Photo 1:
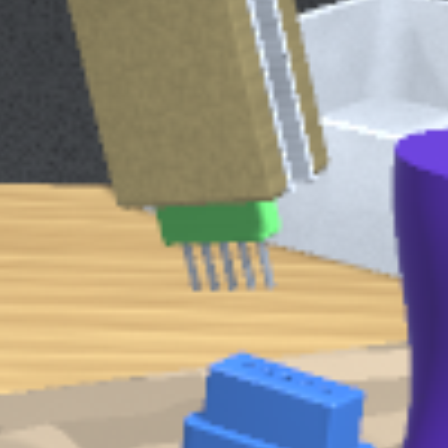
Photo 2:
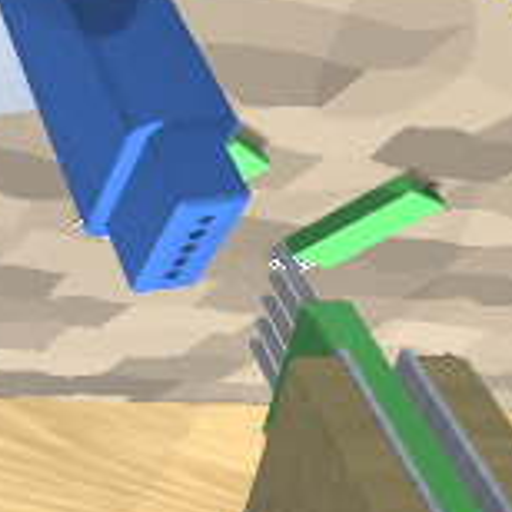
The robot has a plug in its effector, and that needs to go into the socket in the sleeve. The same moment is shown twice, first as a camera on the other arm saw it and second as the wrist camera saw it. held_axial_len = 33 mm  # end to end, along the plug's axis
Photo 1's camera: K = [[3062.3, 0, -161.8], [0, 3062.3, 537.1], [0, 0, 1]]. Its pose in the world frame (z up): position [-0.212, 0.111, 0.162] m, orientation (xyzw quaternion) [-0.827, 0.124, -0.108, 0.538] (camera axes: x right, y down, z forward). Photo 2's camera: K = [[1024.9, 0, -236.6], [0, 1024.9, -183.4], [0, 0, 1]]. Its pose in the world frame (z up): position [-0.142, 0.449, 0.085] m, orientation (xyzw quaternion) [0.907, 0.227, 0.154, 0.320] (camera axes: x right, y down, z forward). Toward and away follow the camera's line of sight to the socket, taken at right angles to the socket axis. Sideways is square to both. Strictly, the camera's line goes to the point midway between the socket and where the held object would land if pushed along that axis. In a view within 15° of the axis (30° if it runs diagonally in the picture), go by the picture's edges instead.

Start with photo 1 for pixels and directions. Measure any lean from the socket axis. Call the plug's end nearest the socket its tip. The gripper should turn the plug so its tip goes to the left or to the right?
So the tip goes to the left.

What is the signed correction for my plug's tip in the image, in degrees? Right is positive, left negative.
-18°

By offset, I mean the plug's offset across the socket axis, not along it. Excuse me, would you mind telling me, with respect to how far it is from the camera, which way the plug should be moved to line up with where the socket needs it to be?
Nearer the camera

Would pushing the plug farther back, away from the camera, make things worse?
Yes
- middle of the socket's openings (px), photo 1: [286, 376]
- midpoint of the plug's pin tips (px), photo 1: [233, 288]
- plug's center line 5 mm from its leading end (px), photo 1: [223, 246]
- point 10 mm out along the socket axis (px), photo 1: [295, 291]
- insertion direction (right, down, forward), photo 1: [-0.05, 0.92, 0.40]
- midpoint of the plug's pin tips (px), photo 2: [268, 298]
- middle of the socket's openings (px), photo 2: [189, 248]
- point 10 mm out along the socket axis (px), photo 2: [243, 365]
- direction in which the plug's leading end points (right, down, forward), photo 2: [0.00, -0.42, 0.91]
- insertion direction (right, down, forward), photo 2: [-0.14, -0.65, 0.75]
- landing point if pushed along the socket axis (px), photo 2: [220, 202]
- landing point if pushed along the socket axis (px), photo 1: [226, 357]
